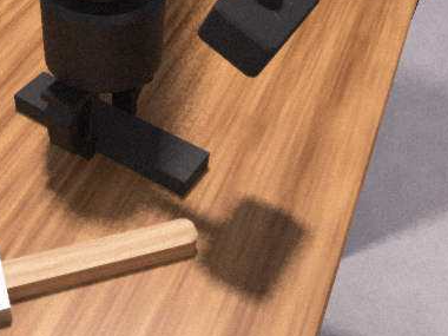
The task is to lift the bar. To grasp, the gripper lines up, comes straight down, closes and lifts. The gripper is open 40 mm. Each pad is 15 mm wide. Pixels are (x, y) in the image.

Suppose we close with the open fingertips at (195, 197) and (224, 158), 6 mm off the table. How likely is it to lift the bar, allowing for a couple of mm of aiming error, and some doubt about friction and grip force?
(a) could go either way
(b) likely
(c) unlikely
c
